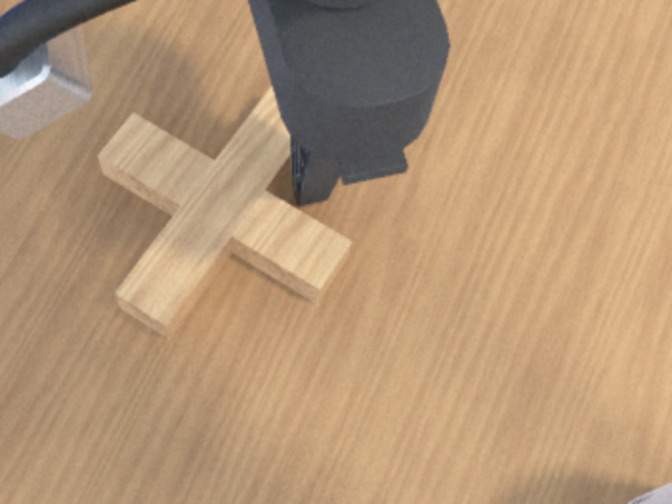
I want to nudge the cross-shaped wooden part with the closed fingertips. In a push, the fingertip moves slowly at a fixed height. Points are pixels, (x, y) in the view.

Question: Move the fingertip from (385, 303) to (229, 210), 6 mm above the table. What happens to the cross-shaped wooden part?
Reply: It slides along with almost no turn.
